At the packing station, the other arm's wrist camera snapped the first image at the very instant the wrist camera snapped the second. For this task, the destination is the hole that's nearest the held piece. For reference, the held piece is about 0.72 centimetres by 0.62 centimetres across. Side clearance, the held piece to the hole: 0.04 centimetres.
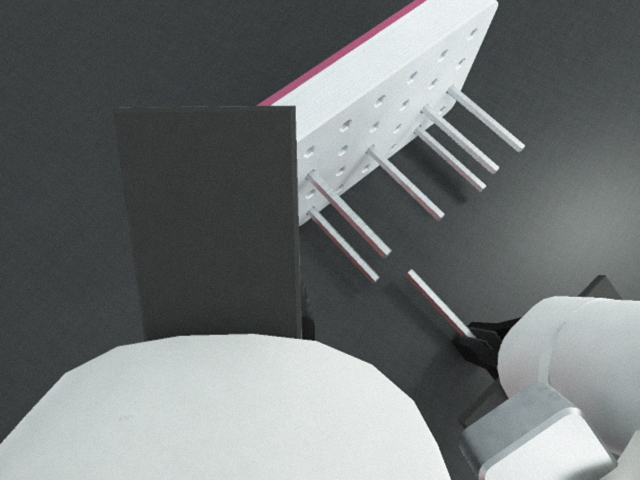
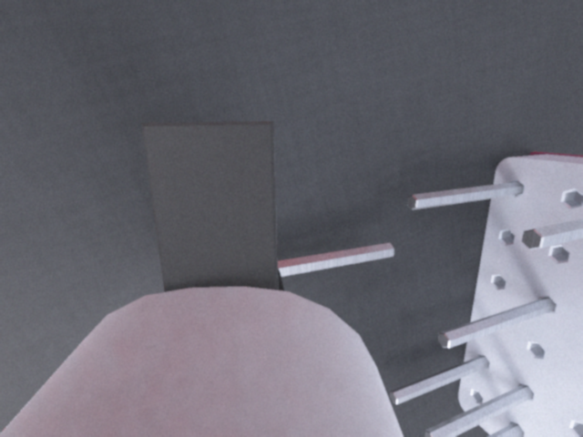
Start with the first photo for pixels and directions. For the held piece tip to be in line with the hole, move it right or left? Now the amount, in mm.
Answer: right, 6 mm
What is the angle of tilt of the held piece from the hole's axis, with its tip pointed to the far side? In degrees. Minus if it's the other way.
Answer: -2
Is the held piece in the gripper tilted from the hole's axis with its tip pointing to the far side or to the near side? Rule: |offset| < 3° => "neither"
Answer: neither
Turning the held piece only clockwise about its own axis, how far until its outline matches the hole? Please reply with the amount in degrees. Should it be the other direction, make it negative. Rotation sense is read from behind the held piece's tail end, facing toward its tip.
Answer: 0
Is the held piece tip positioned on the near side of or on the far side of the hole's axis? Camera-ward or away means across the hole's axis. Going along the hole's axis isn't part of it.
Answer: near side
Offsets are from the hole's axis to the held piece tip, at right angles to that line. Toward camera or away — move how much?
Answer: 2 mm away from the camera.
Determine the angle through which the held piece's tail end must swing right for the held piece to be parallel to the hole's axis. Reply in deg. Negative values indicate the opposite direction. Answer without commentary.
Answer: 1
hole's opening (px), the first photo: [339, 189]
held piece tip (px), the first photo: [408, 272]
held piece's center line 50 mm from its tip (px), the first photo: [459, 326]
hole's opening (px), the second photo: [506, 237]
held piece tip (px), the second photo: [390, 249]
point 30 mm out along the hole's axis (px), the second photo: [467, 245]
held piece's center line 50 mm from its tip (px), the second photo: [289, 267]
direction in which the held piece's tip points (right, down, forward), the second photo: [0.94, -0.11, 0.33]
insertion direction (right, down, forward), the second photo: [0.92, -0.12, 0.37]
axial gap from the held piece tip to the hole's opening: 81 mm
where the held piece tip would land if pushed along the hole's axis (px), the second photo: [508, 226]
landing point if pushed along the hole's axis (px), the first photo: [332, 193]
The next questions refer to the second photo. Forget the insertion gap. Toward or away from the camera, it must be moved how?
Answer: Away from the camera
